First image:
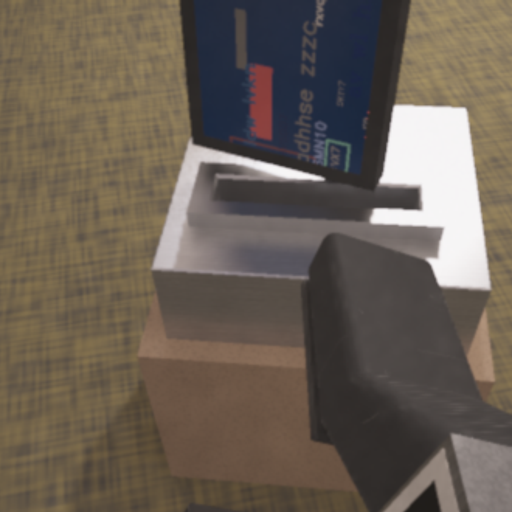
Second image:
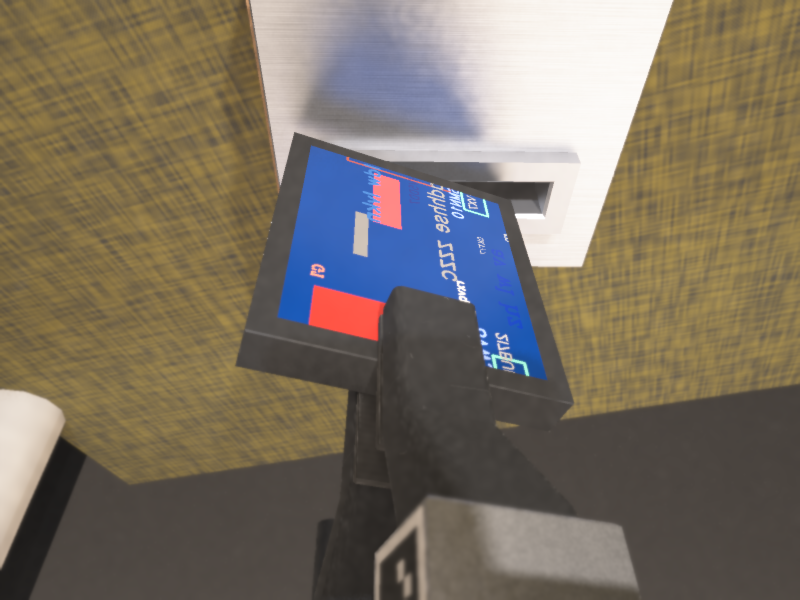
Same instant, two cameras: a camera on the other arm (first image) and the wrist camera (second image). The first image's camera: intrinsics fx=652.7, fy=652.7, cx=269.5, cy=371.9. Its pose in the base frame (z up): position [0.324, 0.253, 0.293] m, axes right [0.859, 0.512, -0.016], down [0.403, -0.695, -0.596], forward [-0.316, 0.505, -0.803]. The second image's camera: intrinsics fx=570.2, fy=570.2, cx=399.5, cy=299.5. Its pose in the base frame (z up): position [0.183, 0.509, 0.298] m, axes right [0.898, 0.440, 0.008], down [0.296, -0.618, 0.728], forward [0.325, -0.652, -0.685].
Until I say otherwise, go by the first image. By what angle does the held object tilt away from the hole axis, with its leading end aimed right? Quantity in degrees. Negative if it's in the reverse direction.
-1

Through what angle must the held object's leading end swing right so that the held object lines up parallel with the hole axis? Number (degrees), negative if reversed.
1

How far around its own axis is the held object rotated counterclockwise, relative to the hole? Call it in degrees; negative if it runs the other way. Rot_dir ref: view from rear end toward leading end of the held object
-19

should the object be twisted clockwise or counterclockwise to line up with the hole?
counterclockwise

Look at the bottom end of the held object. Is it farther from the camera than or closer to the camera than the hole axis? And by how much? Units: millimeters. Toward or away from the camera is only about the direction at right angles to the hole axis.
10.6 mm farther

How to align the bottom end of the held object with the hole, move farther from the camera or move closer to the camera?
closer

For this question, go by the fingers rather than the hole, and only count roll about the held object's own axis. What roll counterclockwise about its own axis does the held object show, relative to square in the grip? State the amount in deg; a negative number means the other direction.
0

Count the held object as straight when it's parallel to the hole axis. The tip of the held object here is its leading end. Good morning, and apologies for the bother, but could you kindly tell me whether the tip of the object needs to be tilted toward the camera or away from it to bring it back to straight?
Away
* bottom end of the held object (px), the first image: (285, 160)
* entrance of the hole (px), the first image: (316, 192)
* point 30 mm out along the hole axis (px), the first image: (320, 111)
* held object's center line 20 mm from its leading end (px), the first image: (286, 103)
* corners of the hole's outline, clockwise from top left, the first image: (217, 175), (419, 185), (420, 209), (212, 198)
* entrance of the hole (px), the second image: (437, 199)
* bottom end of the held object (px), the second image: (401, 182)
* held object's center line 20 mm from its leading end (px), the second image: (403, 220)
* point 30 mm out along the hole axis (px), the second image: (442, 264)
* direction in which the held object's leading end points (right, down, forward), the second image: [-0.02, -0.67, 0.74]
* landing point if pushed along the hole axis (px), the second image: (401, 172)
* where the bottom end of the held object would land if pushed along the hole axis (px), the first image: (285, 172)
